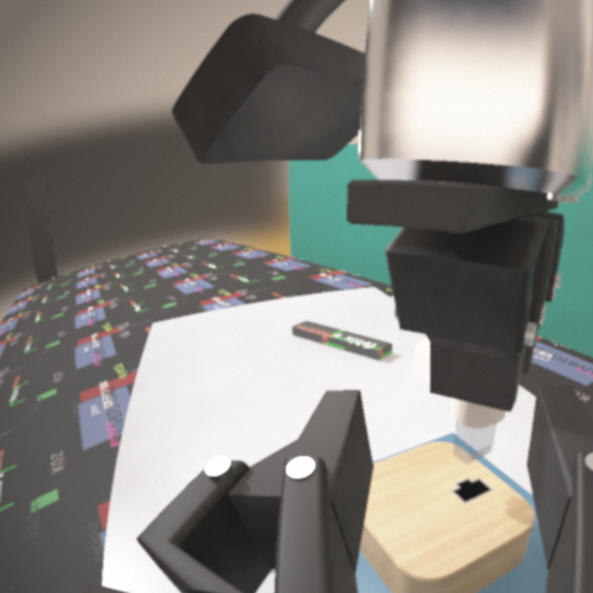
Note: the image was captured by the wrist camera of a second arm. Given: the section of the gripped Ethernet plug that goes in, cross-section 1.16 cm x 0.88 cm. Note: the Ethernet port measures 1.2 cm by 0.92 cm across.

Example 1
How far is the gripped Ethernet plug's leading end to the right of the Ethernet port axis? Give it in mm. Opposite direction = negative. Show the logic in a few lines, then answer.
Bottom at (472, 454), Ethernet port at (472, 490)
Gap along the axis ≈ 16.0 mm
Pushed straight in, it lands at (467, 490)
Its miss has a component of 4.7 px left
Scale that way ≈ 2.87 px/mm
Offset = 4.7 / 2.87 = 1.6 mm
Answer: -1.6
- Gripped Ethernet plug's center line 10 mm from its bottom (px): (476, 428)
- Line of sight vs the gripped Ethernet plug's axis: 53°
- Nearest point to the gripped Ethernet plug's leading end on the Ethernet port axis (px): (477, 454)
